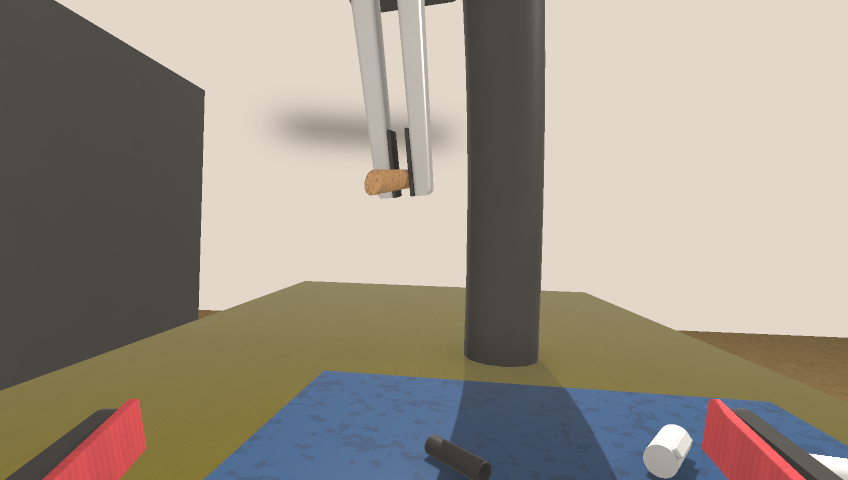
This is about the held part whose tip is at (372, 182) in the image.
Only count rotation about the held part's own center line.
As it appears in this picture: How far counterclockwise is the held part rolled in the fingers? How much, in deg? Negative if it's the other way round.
-20.0
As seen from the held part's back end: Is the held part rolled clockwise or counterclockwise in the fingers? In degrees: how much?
Counterclockwise, 20.0°
